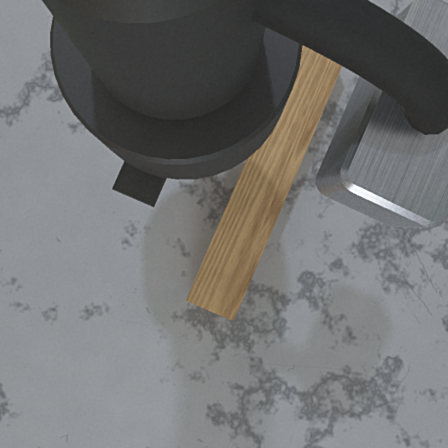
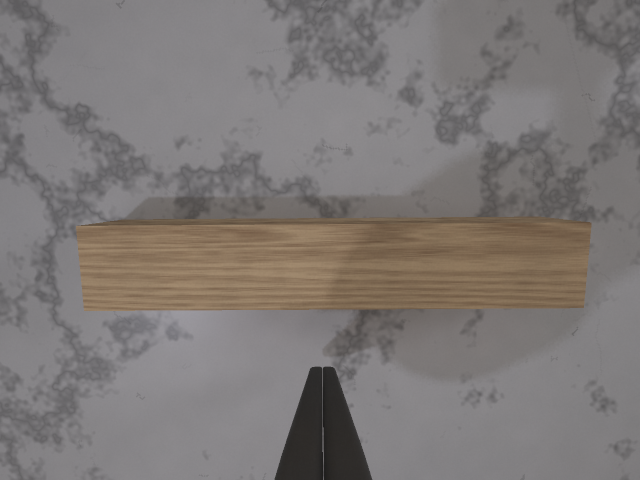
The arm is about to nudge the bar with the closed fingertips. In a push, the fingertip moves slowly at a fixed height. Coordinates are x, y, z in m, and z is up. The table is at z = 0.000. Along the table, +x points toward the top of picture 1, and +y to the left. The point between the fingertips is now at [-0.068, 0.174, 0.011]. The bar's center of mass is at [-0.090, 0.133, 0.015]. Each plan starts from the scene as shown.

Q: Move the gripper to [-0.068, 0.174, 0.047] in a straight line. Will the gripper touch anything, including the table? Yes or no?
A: No

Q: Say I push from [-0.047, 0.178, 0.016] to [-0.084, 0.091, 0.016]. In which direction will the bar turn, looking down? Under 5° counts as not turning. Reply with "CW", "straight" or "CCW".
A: CW

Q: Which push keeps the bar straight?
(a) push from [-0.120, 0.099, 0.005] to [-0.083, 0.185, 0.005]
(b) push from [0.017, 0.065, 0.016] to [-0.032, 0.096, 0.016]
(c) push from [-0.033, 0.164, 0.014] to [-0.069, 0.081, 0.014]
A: (b)

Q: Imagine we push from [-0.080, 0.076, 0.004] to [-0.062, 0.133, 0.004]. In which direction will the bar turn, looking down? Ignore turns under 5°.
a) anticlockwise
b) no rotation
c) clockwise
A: a

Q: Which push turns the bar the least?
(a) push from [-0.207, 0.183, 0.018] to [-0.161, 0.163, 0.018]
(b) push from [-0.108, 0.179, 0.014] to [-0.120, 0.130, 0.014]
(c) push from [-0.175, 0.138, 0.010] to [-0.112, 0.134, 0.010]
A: (a)

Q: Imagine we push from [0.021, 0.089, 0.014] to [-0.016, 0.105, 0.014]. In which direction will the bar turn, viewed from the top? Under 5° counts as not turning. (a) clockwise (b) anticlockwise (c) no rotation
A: c

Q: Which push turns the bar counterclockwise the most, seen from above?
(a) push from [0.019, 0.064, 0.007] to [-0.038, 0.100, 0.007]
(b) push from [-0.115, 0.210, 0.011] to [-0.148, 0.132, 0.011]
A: (b)

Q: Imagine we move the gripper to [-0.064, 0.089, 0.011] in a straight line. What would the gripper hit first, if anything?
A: The bar

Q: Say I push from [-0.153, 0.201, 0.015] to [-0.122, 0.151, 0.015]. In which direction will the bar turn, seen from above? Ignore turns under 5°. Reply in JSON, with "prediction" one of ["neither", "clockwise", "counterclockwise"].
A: {"prediction": "counterclockwise"}

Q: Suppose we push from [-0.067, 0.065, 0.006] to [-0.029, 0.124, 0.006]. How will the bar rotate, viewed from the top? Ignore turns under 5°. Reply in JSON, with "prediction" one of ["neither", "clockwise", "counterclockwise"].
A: {"prediction": "counterclockwise"}

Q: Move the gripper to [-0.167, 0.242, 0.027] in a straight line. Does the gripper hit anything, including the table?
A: No

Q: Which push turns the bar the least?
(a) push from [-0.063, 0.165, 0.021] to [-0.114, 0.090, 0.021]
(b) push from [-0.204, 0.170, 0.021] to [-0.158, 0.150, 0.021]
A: (b)
